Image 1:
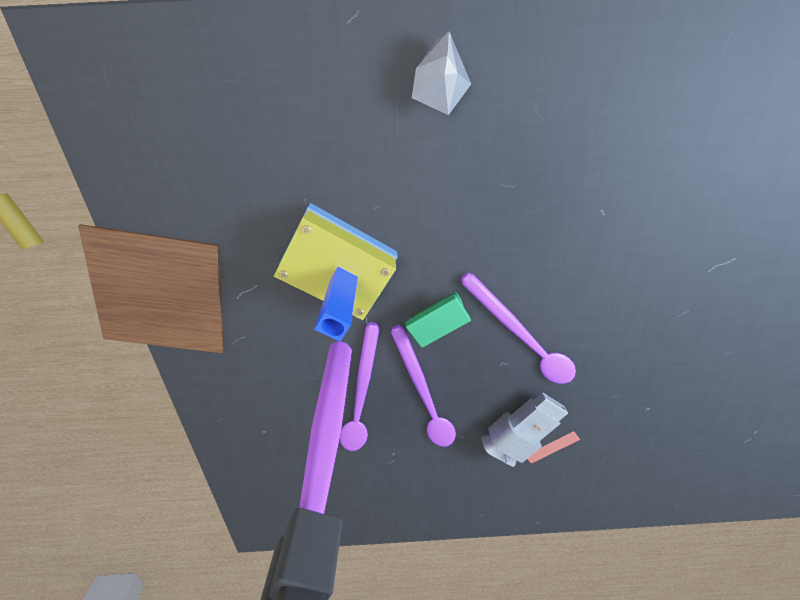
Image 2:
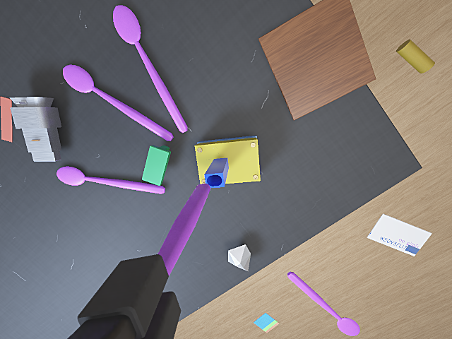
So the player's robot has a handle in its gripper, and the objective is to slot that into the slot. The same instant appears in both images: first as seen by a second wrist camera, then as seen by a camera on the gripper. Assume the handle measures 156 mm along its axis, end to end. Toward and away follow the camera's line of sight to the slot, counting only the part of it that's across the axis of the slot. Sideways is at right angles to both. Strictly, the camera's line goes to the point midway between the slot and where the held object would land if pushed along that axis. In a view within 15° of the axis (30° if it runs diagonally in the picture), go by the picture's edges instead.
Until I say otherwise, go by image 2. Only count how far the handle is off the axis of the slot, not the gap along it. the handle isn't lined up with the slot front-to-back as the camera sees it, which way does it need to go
forward, toward the camera
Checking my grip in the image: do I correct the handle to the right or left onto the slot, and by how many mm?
Right, 5.6 mm
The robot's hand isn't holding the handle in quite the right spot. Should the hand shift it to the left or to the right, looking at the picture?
It should shift it to the right.
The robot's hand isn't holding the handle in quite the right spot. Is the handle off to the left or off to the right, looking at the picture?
It's off to the left.
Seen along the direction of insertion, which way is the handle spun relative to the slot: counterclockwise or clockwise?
It's spun counterclockwise.
